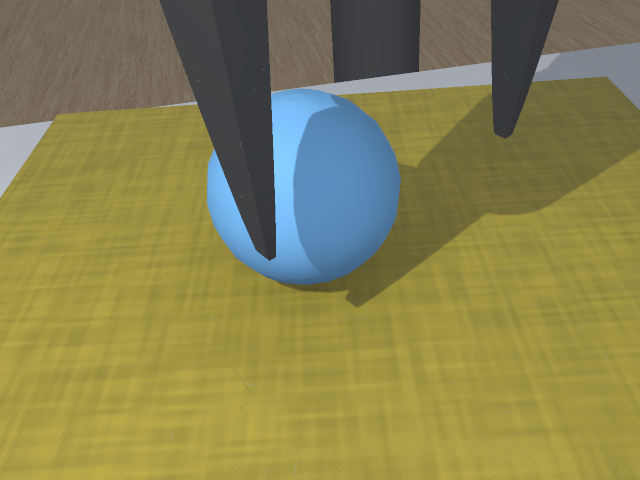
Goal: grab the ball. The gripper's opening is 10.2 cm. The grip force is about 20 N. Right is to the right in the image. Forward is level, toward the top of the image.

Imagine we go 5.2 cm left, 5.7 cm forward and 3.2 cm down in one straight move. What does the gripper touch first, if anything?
Nothing
